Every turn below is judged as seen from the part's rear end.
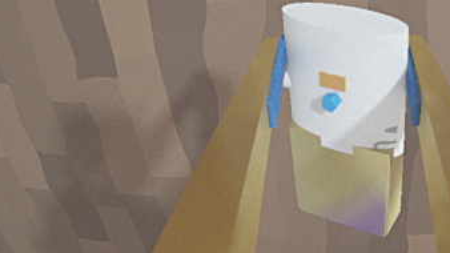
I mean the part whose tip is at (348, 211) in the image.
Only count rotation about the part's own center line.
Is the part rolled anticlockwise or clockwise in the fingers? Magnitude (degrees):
26° clockwise
